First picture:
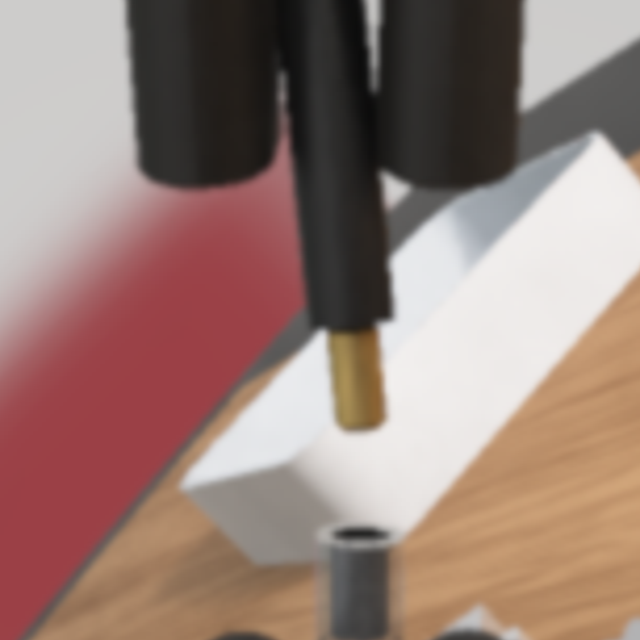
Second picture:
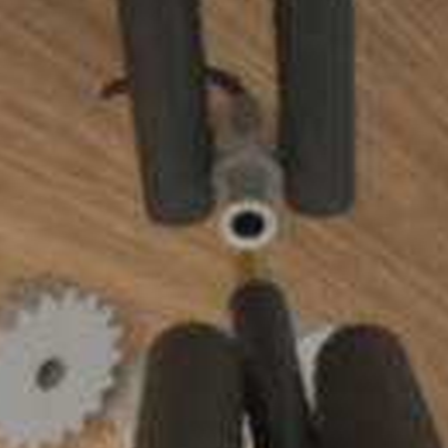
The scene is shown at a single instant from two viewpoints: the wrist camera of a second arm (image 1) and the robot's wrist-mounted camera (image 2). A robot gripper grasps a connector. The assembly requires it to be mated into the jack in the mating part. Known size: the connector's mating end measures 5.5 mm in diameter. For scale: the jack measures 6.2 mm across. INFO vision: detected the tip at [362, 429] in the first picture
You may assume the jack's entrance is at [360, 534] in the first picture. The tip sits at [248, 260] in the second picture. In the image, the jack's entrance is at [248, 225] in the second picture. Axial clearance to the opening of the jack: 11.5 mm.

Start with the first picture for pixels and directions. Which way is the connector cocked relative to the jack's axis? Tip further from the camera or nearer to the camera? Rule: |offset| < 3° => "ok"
ok
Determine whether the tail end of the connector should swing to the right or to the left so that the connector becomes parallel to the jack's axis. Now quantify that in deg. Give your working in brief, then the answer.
Tip at [362, 429]
30 mm back along its center line: [333, 135]
If it were straight, that would be at [365, 134]
The difference has a component of 31.7 px to the left
At about 10.22 px/mm, that's 31.7 / 10.22 = 3.1 mm
Its tail end leans asin(3.1 / 30) = 6° that way, so its tip points to the right
So: 6° right
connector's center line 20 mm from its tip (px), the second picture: [264, 342]
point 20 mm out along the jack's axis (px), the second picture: [249, 299]
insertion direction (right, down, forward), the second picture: [-0.04, -0.71, 0.71]
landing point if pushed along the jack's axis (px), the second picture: [247, 218]
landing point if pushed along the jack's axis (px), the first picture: [361, 538]
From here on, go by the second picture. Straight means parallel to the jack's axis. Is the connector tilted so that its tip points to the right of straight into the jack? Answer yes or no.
no
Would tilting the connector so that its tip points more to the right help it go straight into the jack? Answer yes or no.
yes
